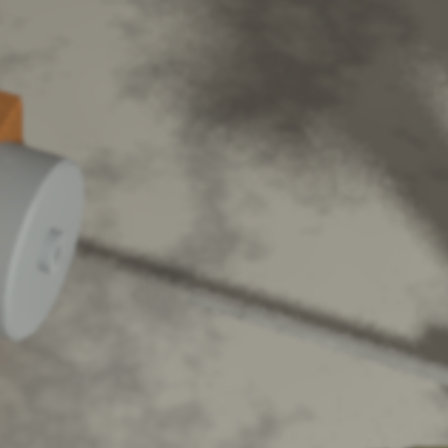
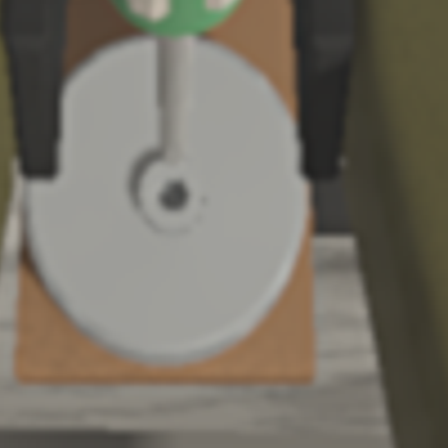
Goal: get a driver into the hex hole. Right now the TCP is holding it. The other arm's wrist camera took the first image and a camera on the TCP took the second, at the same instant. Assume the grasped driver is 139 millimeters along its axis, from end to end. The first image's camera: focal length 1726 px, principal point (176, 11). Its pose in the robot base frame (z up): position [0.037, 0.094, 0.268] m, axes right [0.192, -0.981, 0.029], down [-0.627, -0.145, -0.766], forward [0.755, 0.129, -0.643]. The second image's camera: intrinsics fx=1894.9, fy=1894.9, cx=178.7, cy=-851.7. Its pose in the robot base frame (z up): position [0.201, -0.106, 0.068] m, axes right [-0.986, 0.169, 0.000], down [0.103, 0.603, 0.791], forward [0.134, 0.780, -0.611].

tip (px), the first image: (192, 295)
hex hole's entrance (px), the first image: (58, 253)
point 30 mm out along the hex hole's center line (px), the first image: (211, 300)
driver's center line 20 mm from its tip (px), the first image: (297, 328)
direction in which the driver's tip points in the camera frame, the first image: [-0.93, -0.25, 0.26]
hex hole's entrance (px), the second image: (172, 194)
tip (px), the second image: (172, 152)
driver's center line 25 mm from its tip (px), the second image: (173, 103)
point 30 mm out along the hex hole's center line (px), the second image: (171, 145)
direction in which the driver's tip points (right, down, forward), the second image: [-0.01, 0.61, 0.79]
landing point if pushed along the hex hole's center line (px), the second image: (173, 193)
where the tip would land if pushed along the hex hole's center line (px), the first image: (58, 253)
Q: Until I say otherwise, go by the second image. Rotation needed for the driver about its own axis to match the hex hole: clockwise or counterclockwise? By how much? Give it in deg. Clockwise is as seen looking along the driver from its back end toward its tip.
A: Unclear from this view: probably between 35 degrees clockwise and 6 degrees counterclockwise. A closer look or another angle would help.
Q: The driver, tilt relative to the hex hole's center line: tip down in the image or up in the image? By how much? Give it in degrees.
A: 0 degrees
